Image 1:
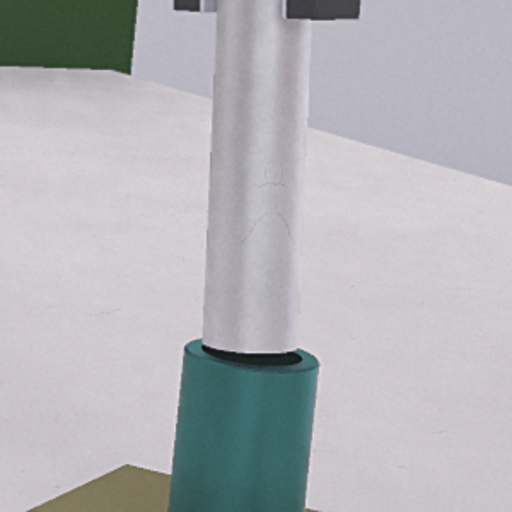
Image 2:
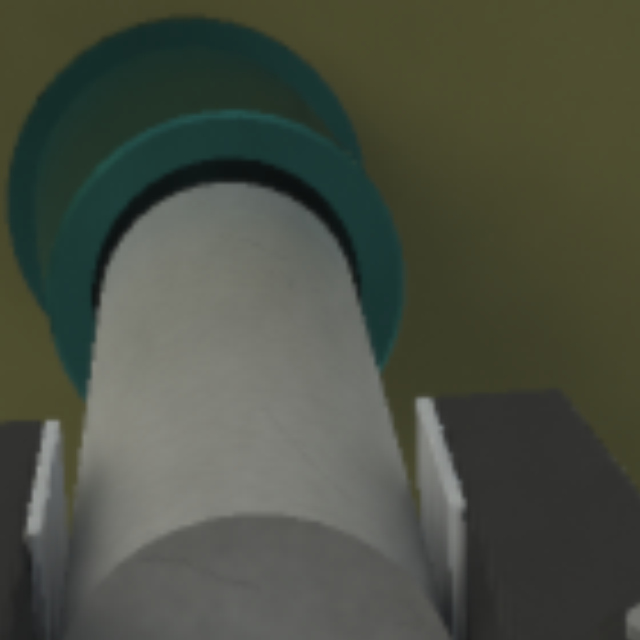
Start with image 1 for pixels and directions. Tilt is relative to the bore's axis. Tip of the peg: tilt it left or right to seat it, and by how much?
Left by 3°
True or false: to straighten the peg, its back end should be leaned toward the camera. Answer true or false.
true
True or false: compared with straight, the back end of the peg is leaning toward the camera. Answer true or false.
false
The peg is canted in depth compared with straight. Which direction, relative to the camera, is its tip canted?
Toward the camera
